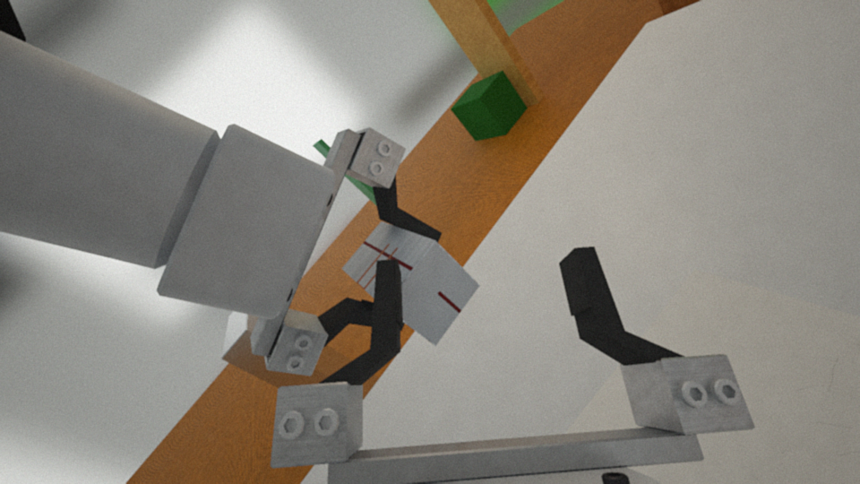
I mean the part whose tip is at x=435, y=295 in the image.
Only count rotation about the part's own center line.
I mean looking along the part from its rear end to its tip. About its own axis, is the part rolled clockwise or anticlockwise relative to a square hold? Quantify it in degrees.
anticlockwise, 18°
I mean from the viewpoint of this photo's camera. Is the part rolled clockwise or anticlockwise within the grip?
clockwise
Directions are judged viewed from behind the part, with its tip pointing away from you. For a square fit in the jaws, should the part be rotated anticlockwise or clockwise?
clockwise
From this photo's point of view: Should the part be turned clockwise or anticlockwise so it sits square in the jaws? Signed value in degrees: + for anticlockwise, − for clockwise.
18
